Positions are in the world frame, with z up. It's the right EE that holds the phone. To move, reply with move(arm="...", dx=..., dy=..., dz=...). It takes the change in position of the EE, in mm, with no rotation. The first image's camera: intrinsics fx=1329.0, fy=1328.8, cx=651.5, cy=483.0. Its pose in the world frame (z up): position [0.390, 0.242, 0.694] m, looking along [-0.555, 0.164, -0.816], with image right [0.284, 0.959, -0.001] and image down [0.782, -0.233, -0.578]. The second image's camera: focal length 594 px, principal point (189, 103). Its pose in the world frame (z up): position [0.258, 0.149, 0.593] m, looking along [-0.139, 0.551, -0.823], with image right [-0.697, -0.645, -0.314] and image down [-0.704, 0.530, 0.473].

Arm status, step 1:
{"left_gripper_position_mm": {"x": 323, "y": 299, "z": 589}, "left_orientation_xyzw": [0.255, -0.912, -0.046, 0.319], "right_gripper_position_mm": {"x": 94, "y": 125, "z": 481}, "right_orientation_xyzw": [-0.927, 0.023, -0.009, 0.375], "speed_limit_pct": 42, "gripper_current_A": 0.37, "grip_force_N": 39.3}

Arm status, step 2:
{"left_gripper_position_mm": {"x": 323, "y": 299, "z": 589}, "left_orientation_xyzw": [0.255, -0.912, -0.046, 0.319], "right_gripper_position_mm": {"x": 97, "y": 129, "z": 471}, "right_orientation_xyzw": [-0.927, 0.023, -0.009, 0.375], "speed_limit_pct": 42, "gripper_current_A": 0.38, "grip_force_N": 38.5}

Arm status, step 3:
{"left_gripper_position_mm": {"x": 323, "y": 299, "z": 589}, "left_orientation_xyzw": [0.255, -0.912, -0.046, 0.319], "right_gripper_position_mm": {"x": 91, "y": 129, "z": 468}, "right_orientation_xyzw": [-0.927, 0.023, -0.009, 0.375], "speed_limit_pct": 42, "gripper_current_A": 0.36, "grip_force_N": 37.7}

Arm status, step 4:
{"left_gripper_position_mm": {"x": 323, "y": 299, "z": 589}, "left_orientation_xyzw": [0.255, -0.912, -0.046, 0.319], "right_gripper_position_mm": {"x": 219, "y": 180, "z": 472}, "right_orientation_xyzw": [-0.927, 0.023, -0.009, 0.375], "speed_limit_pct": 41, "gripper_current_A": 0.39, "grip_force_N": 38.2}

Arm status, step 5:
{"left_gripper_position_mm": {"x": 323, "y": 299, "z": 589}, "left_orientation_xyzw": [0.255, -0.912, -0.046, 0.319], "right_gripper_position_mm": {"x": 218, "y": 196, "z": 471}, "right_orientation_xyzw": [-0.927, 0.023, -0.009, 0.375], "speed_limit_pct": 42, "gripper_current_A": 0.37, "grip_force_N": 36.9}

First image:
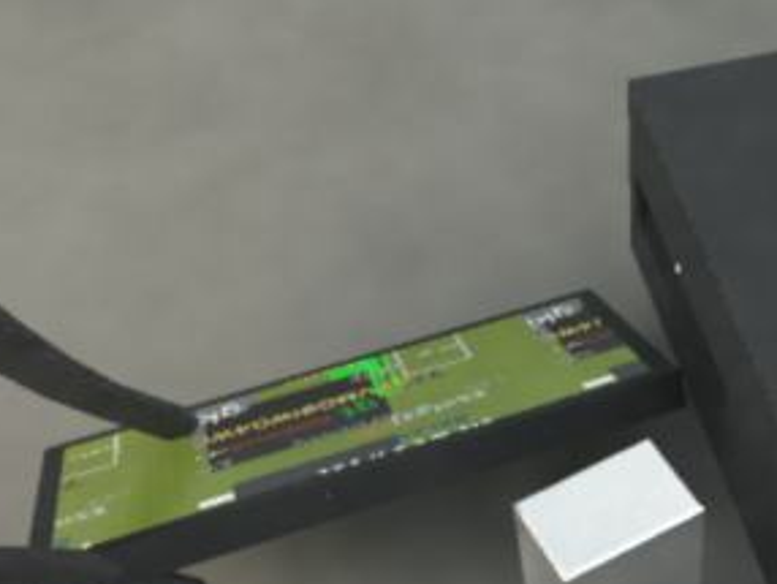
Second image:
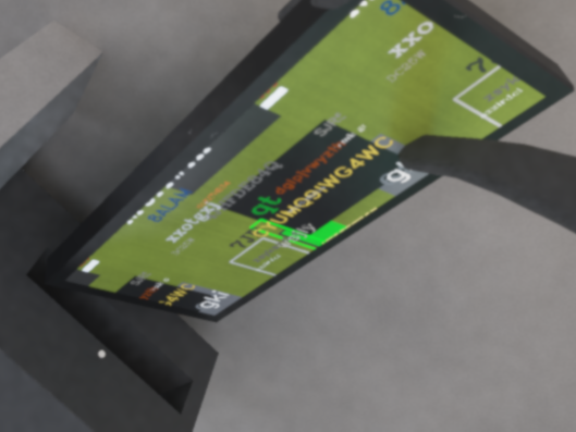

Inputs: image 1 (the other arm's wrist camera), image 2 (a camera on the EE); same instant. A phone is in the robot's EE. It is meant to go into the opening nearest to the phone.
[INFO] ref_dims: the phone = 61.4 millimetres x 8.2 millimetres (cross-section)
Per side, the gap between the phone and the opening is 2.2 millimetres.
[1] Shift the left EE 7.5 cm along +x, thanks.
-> move(arm="left", dx=75, dy=0, dz=0)
